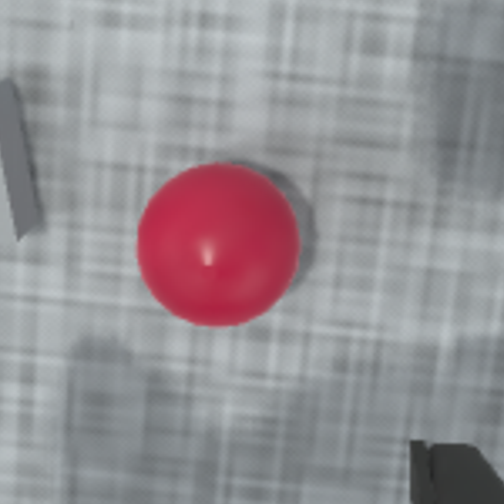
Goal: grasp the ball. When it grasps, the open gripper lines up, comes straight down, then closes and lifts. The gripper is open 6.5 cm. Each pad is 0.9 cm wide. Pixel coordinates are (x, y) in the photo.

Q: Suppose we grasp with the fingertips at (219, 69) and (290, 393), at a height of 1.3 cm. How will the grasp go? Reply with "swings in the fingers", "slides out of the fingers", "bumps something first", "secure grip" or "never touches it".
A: secure grip
